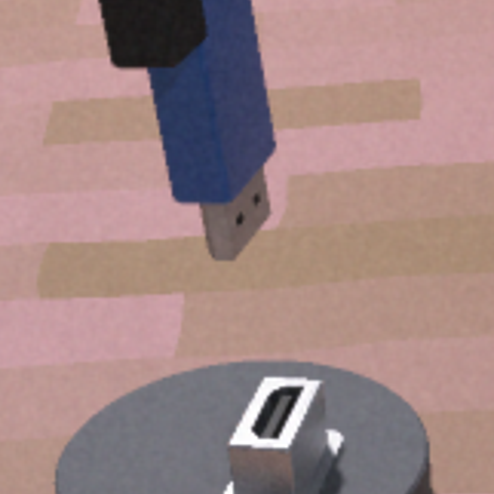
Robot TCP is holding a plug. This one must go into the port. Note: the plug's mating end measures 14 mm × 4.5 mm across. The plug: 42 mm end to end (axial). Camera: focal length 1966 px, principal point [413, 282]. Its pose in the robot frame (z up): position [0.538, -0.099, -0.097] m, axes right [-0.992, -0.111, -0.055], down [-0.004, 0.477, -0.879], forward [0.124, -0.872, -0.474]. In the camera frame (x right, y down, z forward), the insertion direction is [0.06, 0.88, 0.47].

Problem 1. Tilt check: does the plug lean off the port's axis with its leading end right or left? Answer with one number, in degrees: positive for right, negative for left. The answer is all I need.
4

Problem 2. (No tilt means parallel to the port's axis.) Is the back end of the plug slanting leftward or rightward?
It slants leftward.

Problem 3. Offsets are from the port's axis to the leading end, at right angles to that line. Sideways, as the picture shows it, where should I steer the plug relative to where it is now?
Further right

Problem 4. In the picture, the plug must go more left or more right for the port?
More right

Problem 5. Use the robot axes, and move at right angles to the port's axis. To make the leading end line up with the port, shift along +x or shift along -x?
-x

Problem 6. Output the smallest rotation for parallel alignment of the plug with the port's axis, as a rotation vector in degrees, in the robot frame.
[-1, -4, 0]

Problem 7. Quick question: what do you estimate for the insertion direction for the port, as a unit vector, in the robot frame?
[0.00, 0.00, -1.00]

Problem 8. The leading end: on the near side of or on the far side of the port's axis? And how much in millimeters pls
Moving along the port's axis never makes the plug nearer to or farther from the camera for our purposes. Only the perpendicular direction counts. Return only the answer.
0.8 mm to the far side

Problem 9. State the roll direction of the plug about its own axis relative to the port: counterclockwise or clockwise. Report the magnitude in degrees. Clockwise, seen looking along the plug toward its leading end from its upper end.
4° clockwise

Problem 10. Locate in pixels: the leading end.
[238, 238]

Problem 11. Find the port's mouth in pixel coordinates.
[276, 411]

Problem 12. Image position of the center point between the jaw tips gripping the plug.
[206, 10]

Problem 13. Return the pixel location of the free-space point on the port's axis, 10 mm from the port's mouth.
[269, 349]

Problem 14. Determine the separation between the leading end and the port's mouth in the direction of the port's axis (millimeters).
27.2

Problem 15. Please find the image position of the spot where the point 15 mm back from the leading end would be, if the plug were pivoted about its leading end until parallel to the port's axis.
[226, 135]

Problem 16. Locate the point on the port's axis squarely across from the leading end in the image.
[258, 238]

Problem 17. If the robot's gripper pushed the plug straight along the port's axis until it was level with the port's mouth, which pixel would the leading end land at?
[257, 410]

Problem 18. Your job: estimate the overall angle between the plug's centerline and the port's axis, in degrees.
4
